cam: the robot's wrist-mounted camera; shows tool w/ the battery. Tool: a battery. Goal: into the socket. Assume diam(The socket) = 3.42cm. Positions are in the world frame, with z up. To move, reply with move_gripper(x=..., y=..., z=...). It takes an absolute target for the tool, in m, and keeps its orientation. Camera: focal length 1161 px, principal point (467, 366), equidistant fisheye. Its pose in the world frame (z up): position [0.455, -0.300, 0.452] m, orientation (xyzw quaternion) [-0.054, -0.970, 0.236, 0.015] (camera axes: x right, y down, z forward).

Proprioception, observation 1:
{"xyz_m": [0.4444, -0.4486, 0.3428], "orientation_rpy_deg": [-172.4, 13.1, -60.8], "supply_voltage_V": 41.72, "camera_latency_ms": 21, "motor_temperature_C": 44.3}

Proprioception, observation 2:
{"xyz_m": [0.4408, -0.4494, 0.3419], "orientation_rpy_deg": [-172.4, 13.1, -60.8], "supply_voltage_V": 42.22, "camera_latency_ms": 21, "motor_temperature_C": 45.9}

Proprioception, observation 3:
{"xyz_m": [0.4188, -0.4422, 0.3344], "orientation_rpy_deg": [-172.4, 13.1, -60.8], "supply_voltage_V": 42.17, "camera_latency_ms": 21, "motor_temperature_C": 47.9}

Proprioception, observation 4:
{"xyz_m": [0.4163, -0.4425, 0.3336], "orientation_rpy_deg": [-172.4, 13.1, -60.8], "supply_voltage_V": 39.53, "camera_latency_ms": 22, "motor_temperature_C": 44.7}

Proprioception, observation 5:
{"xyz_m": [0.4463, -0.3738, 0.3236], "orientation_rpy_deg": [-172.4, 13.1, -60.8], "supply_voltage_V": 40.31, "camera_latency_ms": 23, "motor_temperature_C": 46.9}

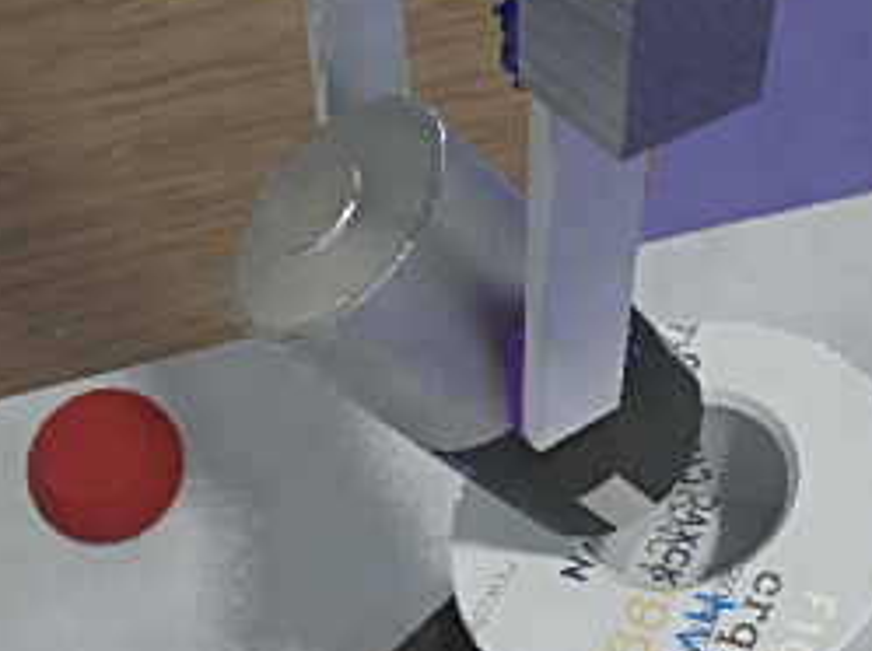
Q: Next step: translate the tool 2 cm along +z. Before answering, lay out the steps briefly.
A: Now at [0.4463, -0.3738, 0.3236]
Move by [0.0000, 0.0000, 0.0200]
x: 0.4463 + 0.0000 = 0.4463
y: -0.3738 + 0.0000 = -0.3738
z: 0.3236 + 0.0200 = 0.3436
=> move_gripper(x=0.4463, y=-0.3738, z=0.3436)
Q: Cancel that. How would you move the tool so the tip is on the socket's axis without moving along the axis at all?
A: move_gripper(x=0.4391, y=-0.3727, z=0.3266)
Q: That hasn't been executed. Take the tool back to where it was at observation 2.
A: move_gripper(x=0.4408, y=-0.4494, z=0.3419)
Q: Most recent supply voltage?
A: 40.31 V
